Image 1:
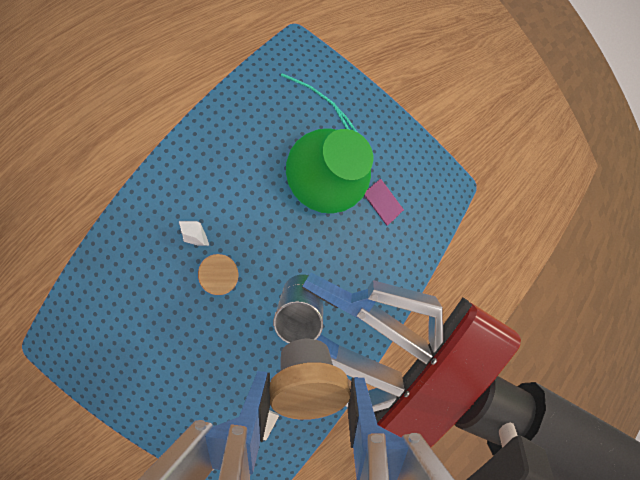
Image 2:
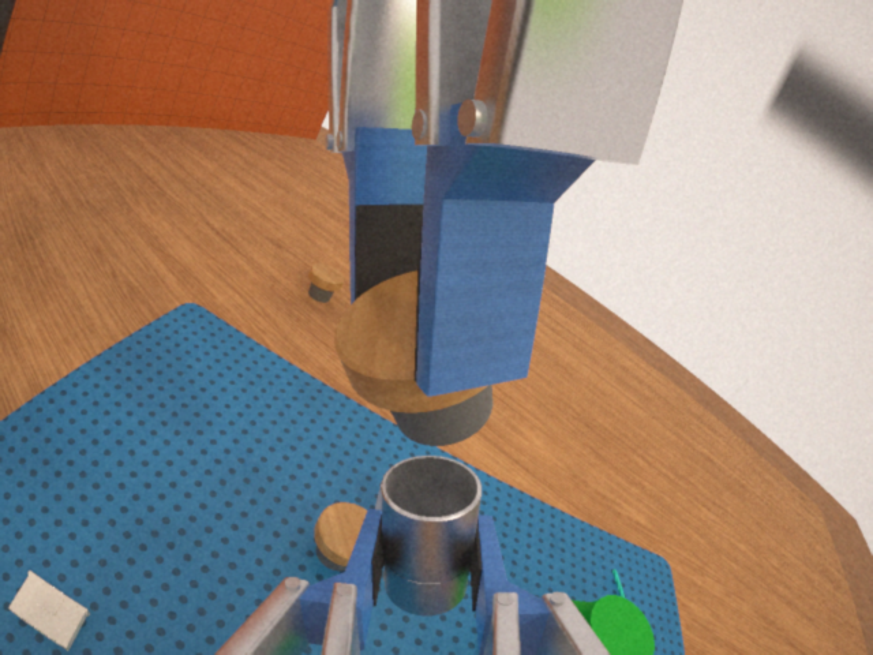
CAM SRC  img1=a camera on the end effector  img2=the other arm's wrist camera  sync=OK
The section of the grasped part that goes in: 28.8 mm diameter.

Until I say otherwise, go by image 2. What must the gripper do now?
Tilt the grasped part's back end 13° right and 17° away from the camera, pivoting on its leading end. Move the grasped part 2.1 mm left and 5.8 mm away from the camera. Then guide it straight in.
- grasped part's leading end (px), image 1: (304, 353)
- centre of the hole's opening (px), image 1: (298, 324)
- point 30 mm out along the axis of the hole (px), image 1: (294, 349)
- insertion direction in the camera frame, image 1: [0.02, -0.24, 0.97]
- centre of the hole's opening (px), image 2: (431, 485)
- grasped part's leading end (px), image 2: (443, 406)
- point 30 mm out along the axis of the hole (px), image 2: (436, 405)
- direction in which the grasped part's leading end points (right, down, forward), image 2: [0.20, 0.77, 0.60]
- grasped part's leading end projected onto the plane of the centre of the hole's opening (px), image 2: (437, 497)
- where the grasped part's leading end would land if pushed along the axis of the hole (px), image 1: (307, 326)
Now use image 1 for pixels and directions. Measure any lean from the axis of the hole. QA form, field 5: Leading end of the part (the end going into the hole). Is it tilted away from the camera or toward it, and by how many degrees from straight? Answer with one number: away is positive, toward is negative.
-19°
